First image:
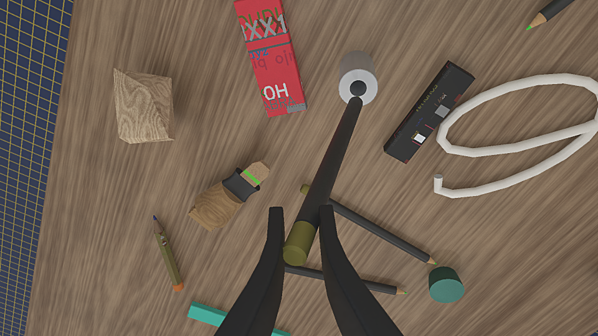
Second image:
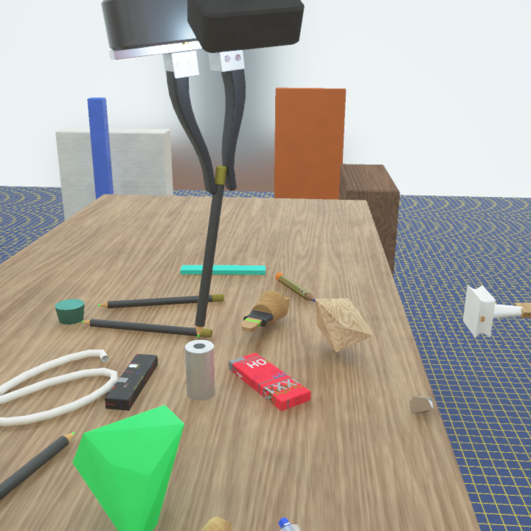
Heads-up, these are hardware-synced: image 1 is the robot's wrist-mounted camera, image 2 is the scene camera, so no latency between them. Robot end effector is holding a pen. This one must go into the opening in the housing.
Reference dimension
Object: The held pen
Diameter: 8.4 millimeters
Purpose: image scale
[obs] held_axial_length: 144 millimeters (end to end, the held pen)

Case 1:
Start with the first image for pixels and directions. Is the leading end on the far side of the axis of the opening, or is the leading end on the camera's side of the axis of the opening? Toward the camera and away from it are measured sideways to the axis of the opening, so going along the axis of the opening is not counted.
far side
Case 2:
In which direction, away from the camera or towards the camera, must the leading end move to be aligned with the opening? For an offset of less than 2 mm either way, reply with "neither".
towards
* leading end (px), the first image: [358, 96]
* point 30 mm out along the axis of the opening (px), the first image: [359, 106]
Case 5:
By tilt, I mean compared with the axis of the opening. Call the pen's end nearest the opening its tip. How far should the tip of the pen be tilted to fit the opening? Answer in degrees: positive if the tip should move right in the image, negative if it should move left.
-9°
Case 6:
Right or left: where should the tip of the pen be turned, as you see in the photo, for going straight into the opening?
left
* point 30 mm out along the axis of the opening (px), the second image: [198, 313]
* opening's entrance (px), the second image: [199, 346]
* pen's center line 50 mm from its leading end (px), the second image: [205, 280]
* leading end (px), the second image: [198, 337]
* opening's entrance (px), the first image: [358, 88]
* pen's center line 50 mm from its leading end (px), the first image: [344, 131]
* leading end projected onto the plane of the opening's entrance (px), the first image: [358, 92]
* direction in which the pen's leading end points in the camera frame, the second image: [-0.16, 0.95, 0.27]
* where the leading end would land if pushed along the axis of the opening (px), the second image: [198, 344]
